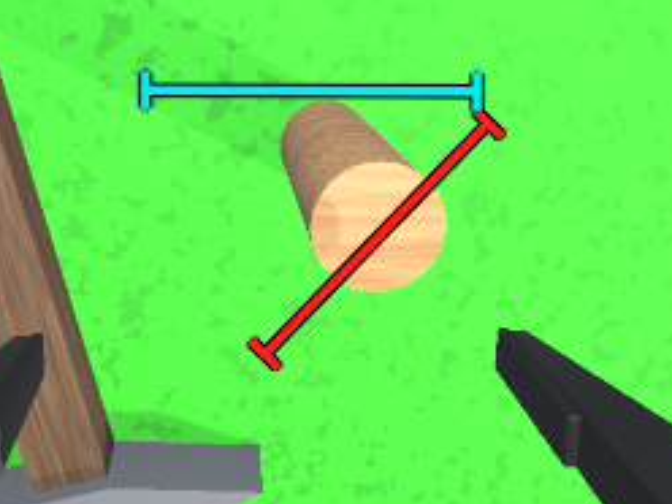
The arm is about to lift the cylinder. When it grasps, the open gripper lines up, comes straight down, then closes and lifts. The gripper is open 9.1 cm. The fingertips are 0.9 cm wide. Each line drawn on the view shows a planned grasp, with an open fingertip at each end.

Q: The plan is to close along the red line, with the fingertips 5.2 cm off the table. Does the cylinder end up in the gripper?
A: No
